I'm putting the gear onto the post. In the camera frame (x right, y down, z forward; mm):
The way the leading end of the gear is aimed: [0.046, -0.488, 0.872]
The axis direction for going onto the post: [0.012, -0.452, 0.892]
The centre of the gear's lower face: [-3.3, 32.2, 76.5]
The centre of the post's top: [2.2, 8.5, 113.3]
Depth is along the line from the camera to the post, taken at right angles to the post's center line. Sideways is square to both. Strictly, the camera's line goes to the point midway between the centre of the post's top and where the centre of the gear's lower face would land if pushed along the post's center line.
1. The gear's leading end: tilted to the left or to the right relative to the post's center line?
Right
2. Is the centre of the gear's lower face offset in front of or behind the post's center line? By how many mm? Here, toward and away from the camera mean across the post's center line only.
Behind, 4.6 mm
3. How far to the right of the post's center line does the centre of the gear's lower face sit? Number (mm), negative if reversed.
-4.9
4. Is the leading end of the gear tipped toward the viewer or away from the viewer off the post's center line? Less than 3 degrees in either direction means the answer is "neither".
neither
